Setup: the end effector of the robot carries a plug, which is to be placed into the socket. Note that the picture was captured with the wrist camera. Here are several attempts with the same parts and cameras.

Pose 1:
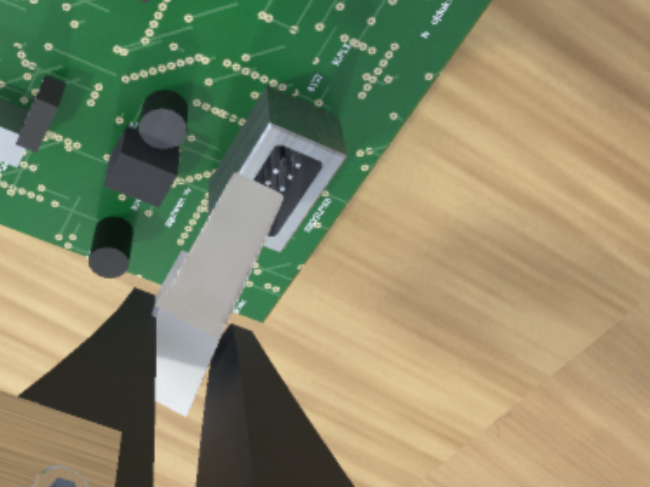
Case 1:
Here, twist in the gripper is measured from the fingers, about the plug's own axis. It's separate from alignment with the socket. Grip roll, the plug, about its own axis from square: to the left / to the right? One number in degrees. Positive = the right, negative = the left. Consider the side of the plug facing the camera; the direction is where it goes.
-12
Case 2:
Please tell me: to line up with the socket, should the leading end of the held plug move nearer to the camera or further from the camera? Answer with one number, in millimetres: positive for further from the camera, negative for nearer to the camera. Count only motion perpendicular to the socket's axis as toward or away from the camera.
4
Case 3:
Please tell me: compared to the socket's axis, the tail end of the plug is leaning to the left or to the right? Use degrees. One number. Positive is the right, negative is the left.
-21
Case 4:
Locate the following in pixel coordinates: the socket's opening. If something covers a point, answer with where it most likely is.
(275, 192)
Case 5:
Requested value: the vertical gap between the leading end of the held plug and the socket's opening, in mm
11 mm

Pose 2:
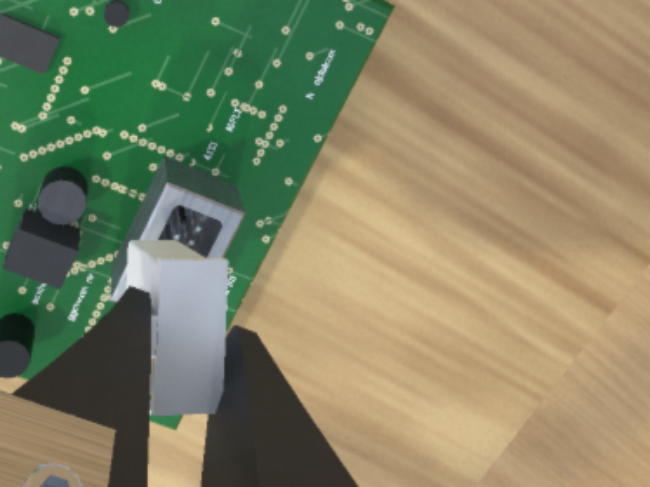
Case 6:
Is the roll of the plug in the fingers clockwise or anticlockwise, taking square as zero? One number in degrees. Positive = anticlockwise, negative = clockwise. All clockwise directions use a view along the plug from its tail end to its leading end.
19
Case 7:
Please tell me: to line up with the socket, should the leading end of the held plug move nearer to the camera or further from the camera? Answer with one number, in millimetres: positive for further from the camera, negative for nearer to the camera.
-1
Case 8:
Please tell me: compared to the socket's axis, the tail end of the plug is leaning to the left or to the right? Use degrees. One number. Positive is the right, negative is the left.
10
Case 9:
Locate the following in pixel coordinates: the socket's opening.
(177, 258)
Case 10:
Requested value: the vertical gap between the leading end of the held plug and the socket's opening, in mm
9 mm

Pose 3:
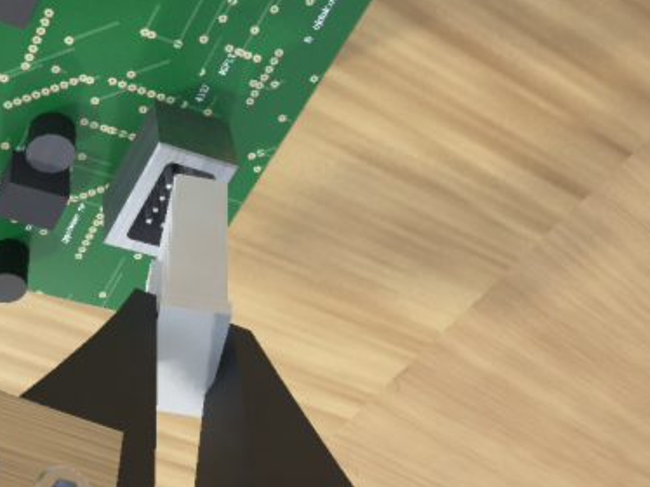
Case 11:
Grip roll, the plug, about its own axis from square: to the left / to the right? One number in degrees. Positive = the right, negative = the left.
-15
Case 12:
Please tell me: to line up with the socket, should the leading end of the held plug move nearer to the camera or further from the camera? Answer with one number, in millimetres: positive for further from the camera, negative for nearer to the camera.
5
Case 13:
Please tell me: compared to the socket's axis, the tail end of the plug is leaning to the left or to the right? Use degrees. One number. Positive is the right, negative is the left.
-8
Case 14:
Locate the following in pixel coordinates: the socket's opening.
(170, 207)
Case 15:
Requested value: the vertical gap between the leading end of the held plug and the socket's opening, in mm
8 mm

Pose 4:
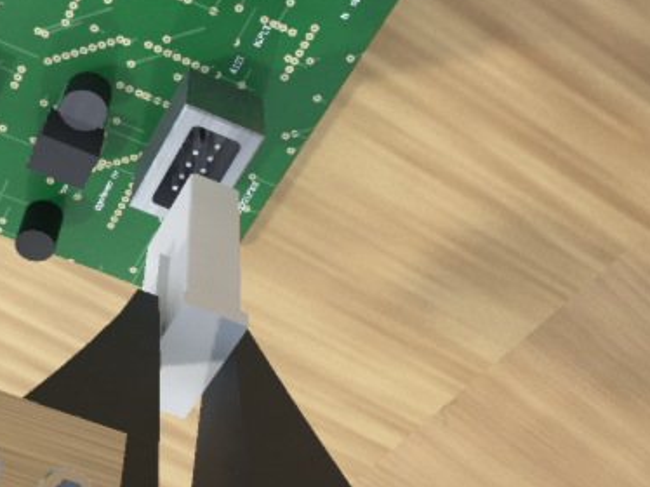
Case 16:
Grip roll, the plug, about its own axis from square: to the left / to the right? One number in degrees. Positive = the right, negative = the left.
0
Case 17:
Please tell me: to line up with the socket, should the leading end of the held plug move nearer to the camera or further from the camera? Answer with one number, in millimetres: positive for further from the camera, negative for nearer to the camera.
0
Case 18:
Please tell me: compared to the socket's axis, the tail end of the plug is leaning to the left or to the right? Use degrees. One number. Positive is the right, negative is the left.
0
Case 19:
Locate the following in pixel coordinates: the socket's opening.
(195, 173)
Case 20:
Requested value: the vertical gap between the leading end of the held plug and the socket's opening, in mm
11 mm

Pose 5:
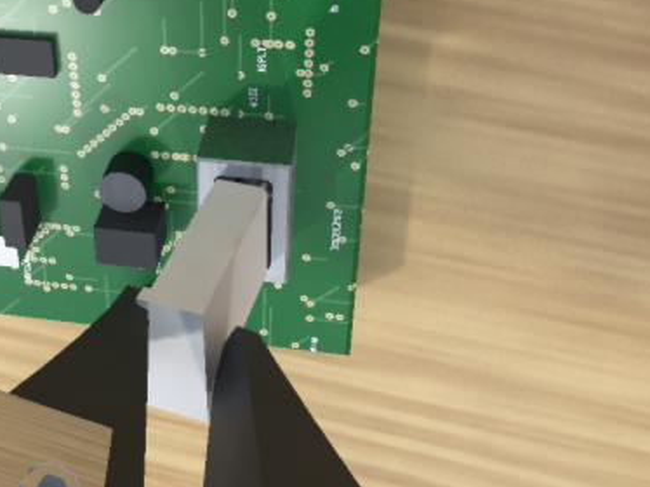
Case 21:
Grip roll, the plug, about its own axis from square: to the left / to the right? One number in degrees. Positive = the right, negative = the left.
-29
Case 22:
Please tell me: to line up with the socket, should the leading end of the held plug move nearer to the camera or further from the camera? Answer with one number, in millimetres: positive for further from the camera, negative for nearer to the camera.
0
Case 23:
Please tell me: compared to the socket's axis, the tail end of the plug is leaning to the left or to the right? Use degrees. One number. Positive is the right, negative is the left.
-11
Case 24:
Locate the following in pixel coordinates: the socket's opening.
(242, 224)
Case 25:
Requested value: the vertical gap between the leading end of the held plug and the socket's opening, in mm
1 mm

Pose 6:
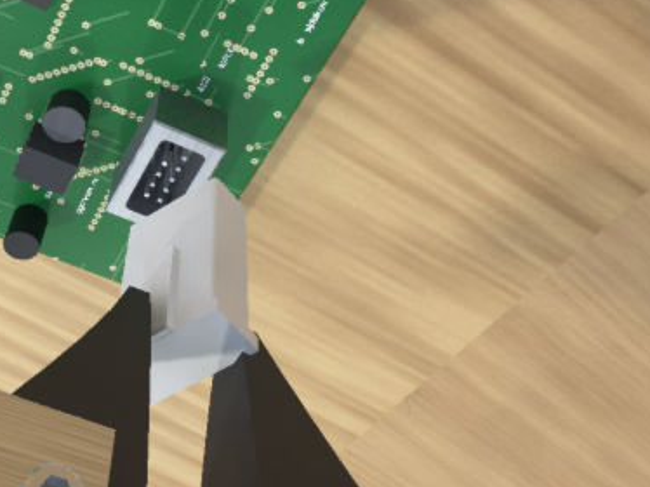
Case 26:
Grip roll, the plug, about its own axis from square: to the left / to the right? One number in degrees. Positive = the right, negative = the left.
28
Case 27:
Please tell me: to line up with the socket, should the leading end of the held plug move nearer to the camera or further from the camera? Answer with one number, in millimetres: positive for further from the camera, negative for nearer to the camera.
11
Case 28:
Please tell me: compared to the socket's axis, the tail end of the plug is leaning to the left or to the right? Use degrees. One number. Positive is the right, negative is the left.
1
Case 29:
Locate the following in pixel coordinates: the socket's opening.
(164, 182)
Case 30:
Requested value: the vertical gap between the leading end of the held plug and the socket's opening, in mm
21 mm

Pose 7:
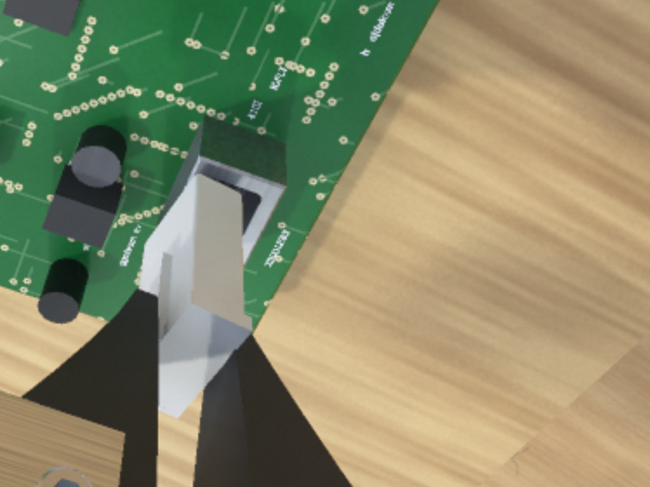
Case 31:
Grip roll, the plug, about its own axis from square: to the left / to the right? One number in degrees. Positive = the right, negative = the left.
5
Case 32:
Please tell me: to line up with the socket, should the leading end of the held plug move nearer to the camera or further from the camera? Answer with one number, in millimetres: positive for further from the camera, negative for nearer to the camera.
2
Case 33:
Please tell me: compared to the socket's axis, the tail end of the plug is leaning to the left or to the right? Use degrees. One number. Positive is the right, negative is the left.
2
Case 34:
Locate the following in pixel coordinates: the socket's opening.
(216, 228)
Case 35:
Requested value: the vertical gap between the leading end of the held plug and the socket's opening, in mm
2 mm
